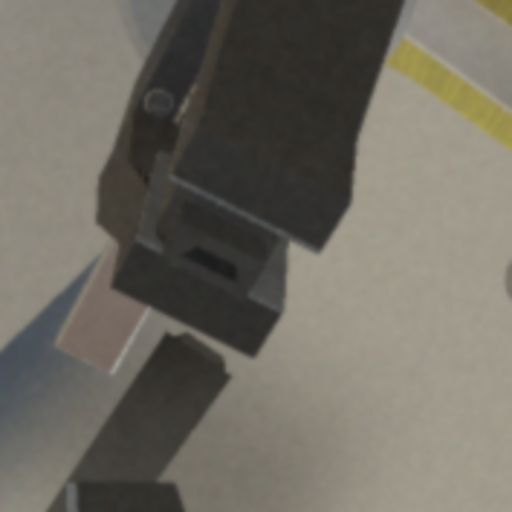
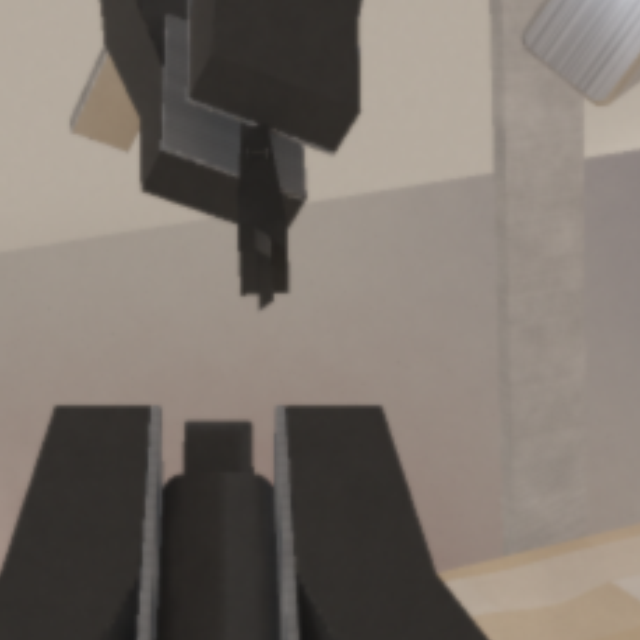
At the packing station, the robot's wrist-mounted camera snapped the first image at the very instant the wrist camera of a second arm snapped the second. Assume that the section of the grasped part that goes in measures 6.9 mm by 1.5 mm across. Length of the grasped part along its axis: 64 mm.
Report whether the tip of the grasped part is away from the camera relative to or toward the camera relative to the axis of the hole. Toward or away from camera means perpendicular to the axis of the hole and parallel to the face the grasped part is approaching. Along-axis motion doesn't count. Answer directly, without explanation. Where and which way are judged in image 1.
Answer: toward
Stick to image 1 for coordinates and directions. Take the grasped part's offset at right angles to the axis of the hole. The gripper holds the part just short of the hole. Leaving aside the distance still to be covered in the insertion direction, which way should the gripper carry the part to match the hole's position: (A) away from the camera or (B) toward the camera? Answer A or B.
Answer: A
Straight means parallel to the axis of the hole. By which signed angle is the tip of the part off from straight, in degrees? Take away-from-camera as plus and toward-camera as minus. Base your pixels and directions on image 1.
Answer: +4°
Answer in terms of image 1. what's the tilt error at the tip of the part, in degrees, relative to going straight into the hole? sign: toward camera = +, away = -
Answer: -4°
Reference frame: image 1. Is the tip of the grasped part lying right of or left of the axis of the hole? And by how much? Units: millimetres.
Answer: 0.3 mm right
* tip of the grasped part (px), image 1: (202, 349)
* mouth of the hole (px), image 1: (212, 263)
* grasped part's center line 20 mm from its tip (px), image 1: (149, 424)
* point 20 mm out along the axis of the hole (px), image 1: (201, 335)
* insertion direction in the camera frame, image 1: [0.16, -0.53, 0.83]
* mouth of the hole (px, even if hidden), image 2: (218, 473)
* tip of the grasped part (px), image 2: (265, 280)
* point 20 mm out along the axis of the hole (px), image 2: (218, 340)
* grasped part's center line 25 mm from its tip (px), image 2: (259, 206)
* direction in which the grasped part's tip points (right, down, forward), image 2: [0.00, 0.42, -0.91]
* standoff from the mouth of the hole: 33.0 mm
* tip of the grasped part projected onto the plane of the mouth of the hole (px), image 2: (274, 486)
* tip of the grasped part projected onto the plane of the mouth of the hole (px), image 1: (220, 226)
